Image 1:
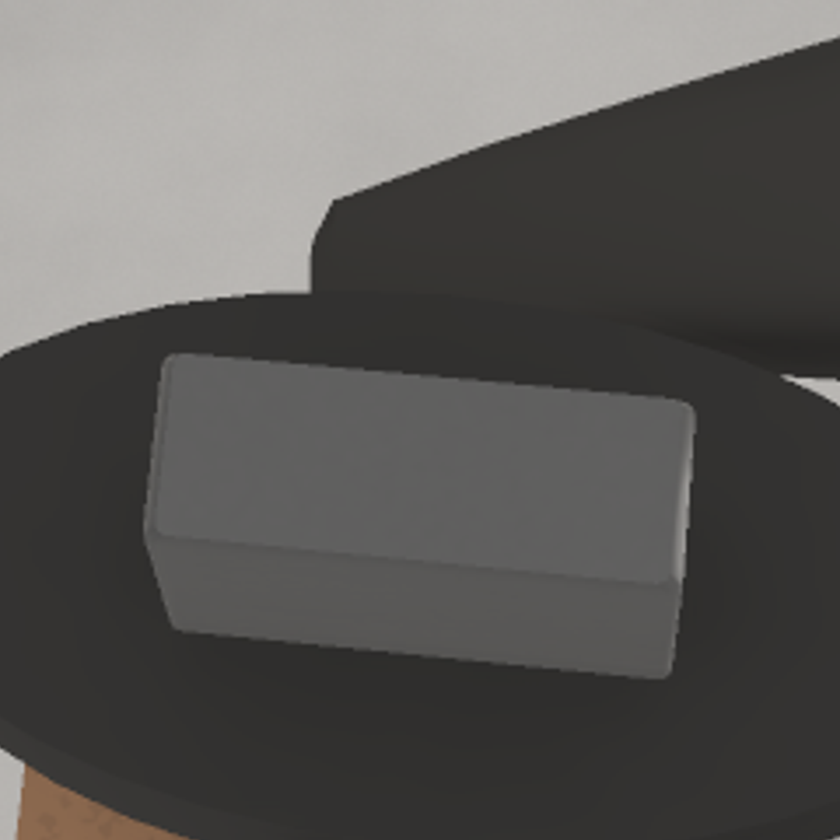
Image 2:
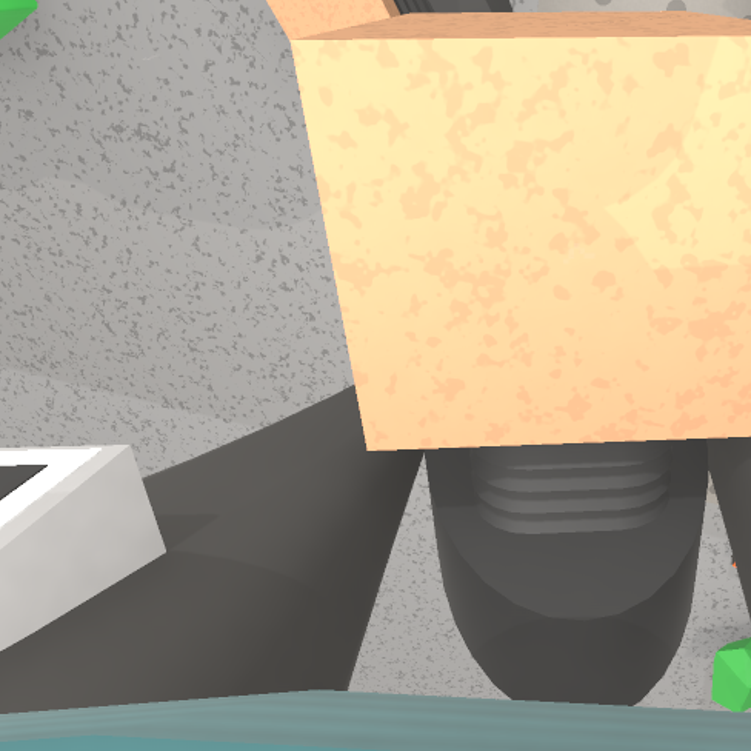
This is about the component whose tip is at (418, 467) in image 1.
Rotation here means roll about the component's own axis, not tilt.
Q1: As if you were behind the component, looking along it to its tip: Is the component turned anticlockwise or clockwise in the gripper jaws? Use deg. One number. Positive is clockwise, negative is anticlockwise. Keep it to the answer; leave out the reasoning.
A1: -4
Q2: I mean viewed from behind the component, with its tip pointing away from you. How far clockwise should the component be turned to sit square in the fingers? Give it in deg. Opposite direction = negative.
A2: 4
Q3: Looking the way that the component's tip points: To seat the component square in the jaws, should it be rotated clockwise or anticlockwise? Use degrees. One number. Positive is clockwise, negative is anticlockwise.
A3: 4
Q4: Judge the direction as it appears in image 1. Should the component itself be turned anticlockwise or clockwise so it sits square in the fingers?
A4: anticlockwise
